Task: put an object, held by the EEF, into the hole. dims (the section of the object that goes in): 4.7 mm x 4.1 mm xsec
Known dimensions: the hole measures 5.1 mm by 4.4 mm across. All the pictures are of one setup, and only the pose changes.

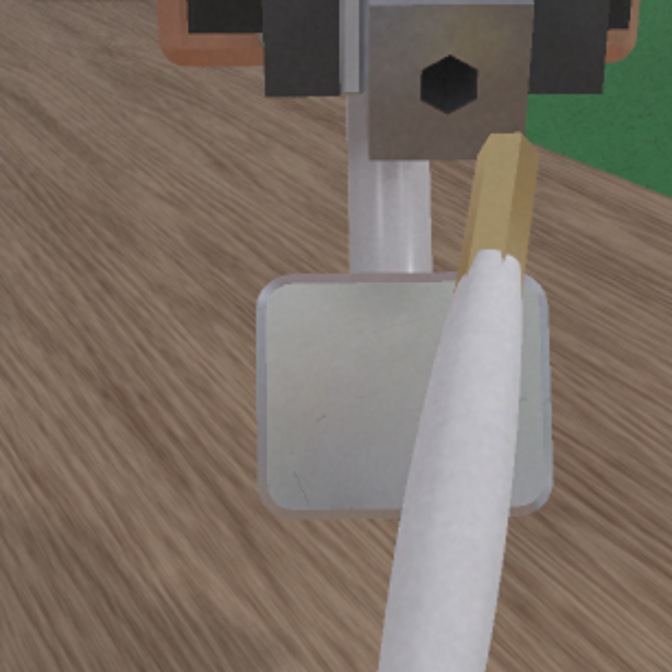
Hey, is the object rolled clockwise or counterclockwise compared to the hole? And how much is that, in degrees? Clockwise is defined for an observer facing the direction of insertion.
20.4° clockwise
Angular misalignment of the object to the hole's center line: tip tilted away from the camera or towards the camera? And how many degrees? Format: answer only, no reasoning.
14.1° towards
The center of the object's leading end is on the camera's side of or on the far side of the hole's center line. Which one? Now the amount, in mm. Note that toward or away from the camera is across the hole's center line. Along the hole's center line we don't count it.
1.7 mm to the far side

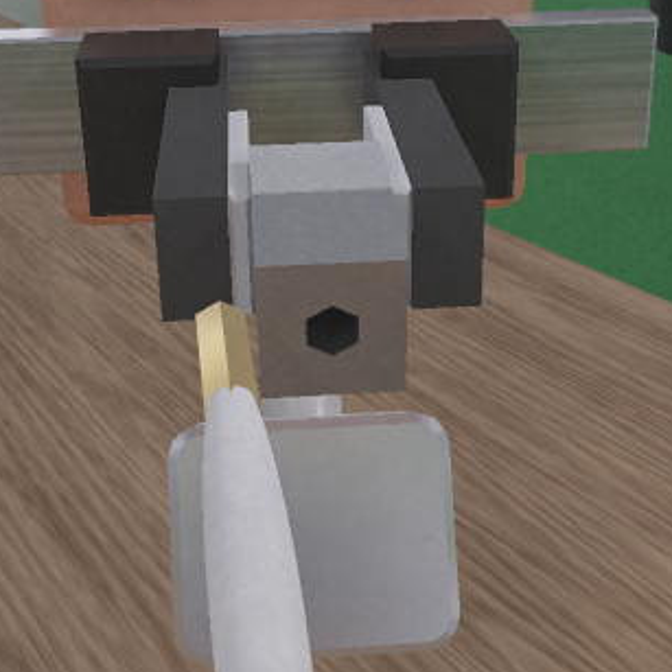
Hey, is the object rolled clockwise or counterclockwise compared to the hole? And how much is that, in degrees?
0.0°
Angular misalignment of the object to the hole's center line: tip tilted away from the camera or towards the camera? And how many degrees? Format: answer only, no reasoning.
0.1° away
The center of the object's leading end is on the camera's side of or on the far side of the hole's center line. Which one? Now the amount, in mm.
3.5 mm to the camera's side
